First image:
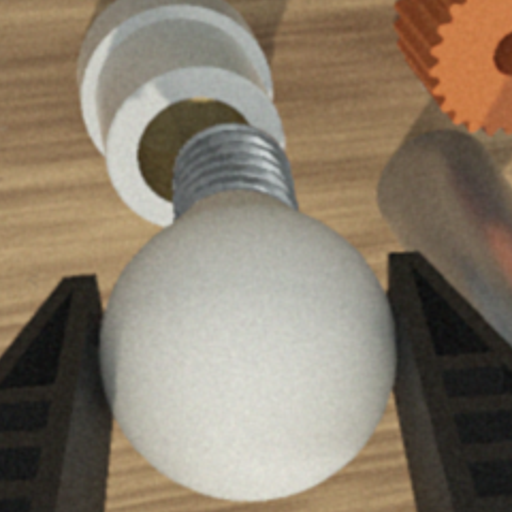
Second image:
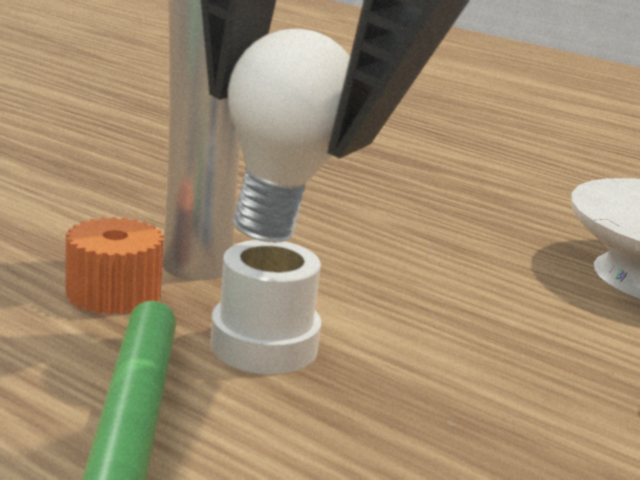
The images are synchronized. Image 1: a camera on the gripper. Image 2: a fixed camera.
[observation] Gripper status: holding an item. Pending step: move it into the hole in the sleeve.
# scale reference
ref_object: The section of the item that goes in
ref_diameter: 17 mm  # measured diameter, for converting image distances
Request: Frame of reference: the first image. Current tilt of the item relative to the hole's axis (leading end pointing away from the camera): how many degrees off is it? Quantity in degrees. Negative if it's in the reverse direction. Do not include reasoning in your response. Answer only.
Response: -1
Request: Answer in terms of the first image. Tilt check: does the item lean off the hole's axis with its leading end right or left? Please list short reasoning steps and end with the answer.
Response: Leading end at (231, 173)
50 mm back along its center line: (257, 431)
If it were straight, that would be at (319, 402)
The difference has a component of 69.0 px left
At about 9.4 px/mm, that's 69.0 / 9.4 = 7.3 mm
Its tail end leans asin(7.3 / 50) = 8° that way, so its leading end points right
Answer: right
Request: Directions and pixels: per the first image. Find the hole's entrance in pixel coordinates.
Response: (197, 154)
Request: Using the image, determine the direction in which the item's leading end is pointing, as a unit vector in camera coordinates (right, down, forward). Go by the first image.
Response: [-0.11, -0.70, 0.71]
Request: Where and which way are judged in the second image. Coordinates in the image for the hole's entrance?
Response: (272, 258)
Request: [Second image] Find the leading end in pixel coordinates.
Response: (262, 229)
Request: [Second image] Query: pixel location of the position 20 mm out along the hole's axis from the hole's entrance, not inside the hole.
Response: (278, 189)
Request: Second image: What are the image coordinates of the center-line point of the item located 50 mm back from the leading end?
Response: (308, 50)
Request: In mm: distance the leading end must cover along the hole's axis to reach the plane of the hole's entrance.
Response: 7.7 mm
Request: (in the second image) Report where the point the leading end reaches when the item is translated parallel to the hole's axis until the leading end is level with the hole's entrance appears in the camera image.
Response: (260, 255)
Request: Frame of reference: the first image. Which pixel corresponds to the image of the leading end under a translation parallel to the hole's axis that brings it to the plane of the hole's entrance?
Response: (222, 147)
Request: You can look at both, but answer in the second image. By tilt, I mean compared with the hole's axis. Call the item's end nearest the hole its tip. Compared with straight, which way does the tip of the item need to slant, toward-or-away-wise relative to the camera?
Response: Toward the camera
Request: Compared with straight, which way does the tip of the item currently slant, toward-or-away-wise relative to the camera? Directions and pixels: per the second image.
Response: Away from the camera
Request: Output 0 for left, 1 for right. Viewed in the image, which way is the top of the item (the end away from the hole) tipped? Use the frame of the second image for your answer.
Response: 1
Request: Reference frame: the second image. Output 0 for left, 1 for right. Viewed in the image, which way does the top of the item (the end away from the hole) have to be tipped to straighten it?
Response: 0
